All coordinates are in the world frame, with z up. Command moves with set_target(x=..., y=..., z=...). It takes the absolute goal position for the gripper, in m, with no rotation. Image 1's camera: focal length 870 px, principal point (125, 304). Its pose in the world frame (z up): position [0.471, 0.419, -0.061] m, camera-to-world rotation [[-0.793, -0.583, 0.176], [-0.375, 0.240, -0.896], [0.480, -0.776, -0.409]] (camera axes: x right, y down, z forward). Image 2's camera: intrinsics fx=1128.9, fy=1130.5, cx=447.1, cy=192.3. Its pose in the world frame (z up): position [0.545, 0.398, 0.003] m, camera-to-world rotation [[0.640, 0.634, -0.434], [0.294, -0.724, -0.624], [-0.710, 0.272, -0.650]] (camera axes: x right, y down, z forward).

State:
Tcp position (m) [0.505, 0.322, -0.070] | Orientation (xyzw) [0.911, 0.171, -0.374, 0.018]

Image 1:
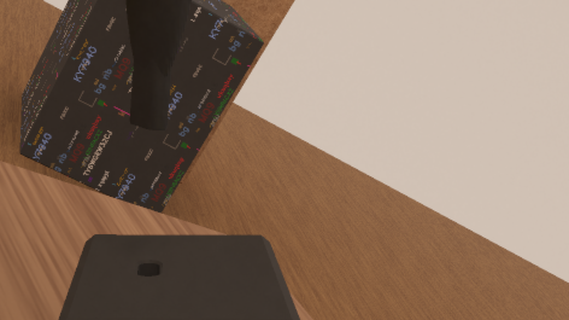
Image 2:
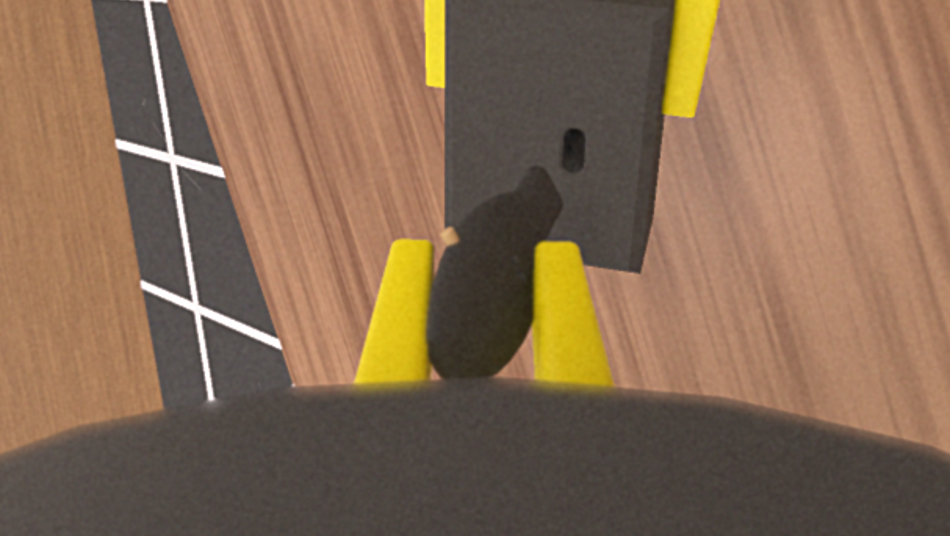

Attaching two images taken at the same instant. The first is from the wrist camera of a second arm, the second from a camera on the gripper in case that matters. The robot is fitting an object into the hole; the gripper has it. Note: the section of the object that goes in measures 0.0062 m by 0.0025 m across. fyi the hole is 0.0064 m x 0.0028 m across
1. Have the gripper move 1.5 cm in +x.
set_target(x=0.520, y=0.322, z=-0.070)
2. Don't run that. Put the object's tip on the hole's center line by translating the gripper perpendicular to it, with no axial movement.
set_target(x=0.507, y=0.317, z=-0.071)
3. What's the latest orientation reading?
[0.911, 0.171, -0.374, 0.018]
